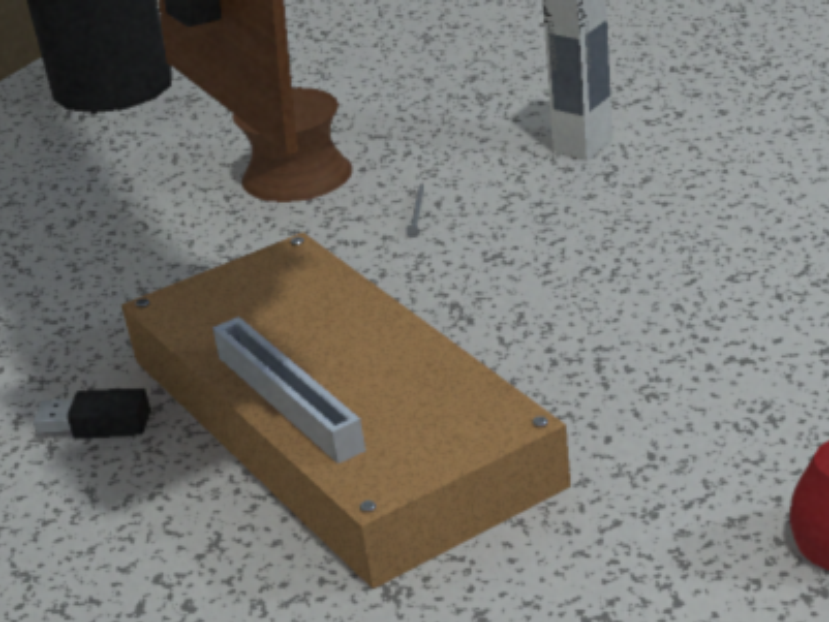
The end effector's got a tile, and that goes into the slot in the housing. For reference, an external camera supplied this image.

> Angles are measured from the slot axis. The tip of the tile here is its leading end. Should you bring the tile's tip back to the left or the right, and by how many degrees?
The right, 5°
